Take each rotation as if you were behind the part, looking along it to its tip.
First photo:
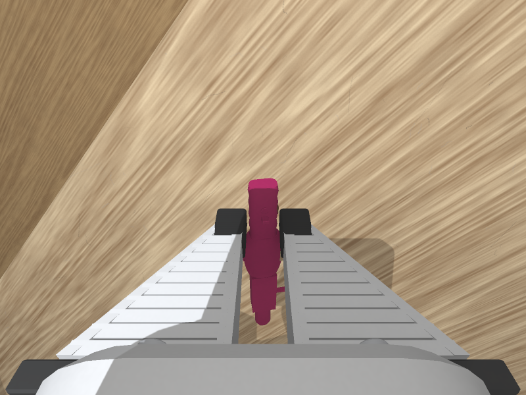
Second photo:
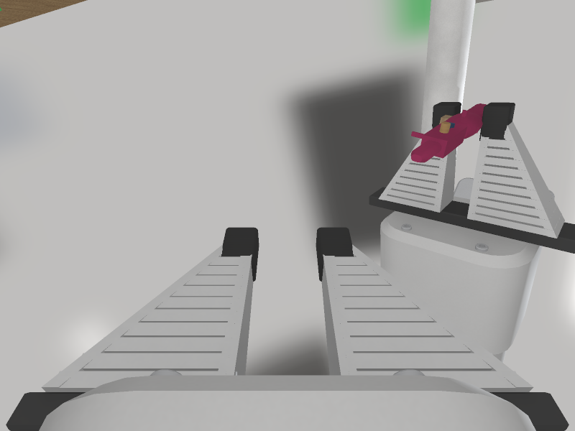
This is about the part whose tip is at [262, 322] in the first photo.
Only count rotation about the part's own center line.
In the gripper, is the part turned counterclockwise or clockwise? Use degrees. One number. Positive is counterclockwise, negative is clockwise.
10
